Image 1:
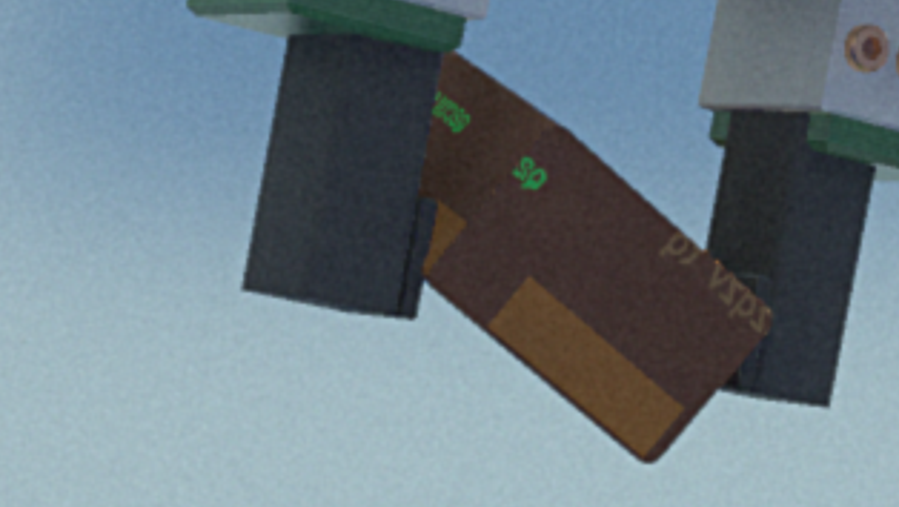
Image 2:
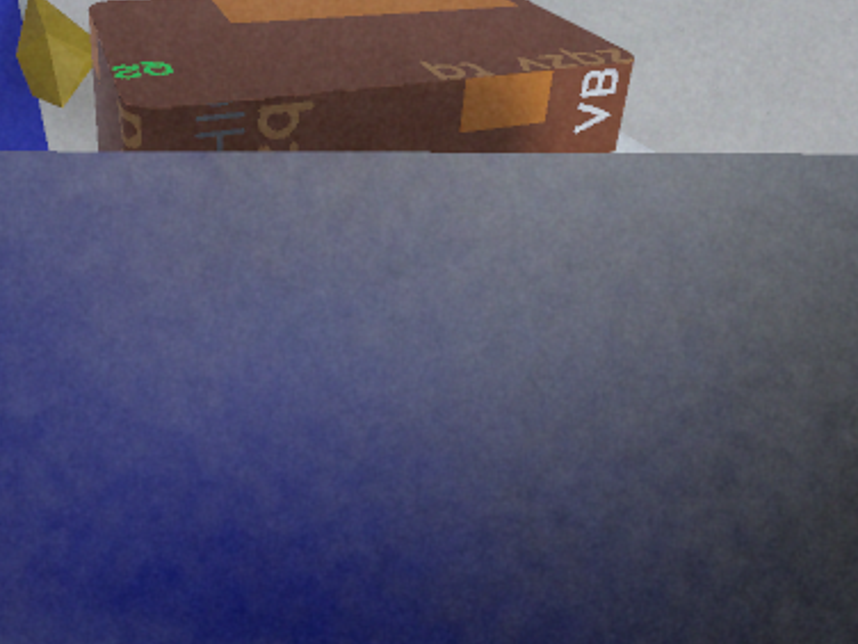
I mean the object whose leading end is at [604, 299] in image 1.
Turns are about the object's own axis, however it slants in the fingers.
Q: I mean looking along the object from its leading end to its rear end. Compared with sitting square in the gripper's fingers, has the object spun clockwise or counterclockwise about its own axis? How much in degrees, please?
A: Clockwise, 23.8 degrees
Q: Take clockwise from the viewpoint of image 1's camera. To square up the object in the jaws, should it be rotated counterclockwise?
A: Yes
